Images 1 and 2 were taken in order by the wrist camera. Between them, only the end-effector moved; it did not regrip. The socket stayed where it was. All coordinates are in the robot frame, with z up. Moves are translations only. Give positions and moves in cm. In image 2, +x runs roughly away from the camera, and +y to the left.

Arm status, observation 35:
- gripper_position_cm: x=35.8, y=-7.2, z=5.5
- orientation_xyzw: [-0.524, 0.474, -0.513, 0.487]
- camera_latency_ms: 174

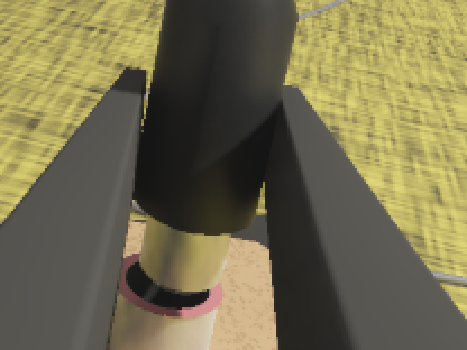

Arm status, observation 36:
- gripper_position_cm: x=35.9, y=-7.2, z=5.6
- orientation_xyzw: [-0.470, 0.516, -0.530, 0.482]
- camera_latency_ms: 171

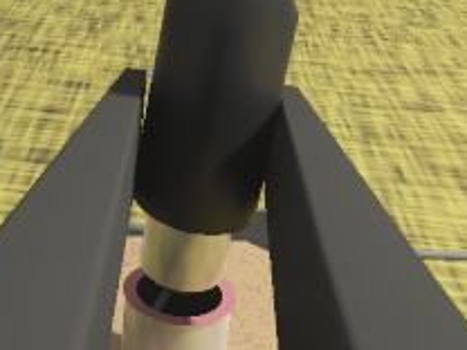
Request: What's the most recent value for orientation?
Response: [-0.470, 0.516, -0.530, 0.482]
